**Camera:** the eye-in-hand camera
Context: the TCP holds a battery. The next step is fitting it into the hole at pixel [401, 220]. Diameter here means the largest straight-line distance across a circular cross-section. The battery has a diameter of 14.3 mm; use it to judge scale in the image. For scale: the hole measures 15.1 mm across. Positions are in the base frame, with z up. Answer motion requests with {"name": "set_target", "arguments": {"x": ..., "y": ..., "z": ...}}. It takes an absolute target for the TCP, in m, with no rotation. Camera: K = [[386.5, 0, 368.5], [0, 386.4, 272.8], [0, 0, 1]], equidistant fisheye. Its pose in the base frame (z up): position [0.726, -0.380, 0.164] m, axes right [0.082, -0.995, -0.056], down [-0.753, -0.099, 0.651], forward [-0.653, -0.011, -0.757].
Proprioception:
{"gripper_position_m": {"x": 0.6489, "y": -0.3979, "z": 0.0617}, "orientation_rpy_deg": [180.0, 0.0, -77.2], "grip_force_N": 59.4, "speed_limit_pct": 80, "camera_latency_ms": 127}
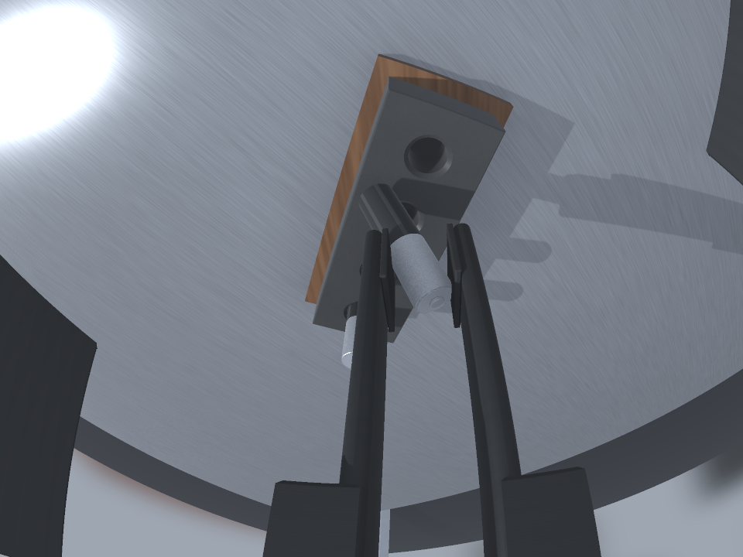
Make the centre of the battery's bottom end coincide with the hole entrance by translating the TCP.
{"name": "set_target", "arguments": {"x": 0.6368, "y": -0.4097, "z": 0.0568}}

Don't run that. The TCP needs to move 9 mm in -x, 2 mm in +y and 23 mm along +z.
{"name": "set_target", "arguments": {"x": 0.6399, "y": -0.3959, "z": 0.0847}}
